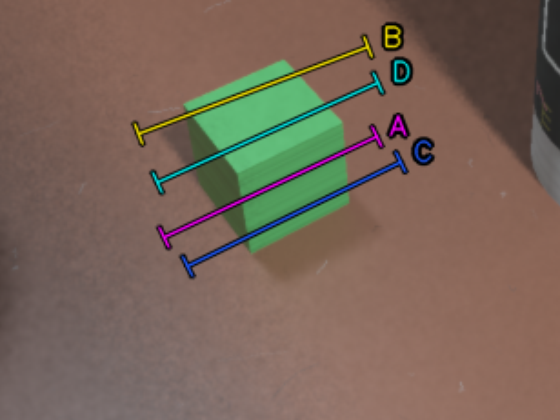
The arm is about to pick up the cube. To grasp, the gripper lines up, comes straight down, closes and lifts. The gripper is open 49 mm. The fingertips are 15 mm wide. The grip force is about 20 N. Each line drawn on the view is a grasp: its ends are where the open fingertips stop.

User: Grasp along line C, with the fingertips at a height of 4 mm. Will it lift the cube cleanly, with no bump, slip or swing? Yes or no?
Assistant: Yes
